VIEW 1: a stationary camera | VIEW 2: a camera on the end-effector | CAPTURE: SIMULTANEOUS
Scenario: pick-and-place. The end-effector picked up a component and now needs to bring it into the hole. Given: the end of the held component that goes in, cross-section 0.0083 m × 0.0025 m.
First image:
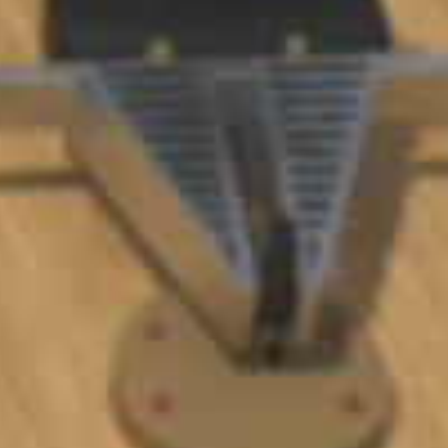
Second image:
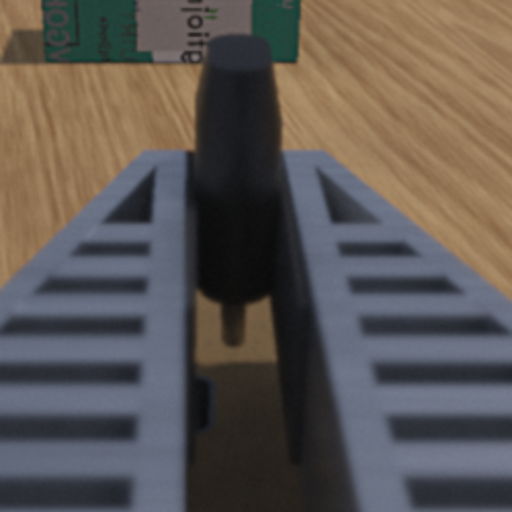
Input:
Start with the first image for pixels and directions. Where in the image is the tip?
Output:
[263, 333]

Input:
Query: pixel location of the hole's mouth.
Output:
[272, 351]

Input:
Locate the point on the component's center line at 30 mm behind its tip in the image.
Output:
[283, 234]

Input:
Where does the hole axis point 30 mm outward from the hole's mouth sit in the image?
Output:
[292, 255]

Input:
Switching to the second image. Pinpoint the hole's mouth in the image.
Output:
[196, 403]

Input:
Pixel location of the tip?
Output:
[232, 325]

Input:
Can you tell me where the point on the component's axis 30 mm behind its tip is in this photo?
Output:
[238, 65]

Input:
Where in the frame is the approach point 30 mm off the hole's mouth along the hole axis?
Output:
[198, 159]

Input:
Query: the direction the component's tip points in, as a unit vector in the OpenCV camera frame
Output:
[0.00, 0.88, 0.47]

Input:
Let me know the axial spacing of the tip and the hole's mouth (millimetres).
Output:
8.7 mm

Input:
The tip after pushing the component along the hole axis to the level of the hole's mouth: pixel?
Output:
[230, 388]

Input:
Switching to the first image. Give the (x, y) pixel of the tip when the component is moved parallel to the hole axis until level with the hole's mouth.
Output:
[258, 359]

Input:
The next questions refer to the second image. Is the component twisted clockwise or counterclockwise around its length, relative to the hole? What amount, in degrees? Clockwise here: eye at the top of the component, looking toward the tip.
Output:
Counterclockwise, 3°

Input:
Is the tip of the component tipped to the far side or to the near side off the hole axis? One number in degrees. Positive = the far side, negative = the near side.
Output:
0

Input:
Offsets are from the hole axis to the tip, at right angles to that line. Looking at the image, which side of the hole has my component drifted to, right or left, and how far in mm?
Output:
Right, 3.7 mm

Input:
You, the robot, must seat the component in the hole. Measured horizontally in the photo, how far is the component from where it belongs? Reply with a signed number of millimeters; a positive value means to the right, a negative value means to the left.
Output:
+3.7 mm

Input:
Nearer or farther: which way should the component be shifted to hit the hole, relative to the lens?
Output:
Nearer

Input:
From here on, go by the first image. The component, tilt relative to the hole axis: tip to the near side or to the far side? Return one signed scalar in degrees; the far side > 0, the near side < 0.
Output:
0
